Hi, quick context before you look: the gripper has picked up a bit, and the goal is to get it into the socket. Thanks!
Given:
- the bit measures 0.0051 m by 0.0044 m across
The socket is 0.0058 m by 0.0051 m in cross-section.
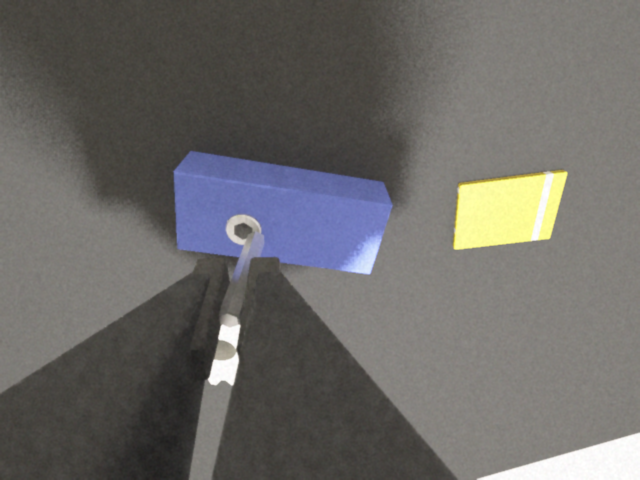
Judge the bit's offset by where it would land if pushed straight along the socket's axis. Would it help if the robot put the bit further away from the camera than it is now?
No
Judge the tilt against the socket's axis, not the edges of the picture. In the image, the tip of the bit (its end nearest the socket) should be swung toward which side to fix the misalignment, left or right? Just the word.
left
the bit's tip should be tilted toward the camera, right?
no
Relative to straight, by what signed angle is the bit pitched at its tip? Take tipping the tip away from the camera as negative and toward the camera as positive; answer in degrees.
+2°
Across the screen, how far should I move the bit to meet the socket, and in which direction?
4 mm to the left
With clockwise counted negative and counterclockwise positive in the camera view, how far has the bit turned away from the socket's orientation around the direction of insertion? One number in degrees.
+9°
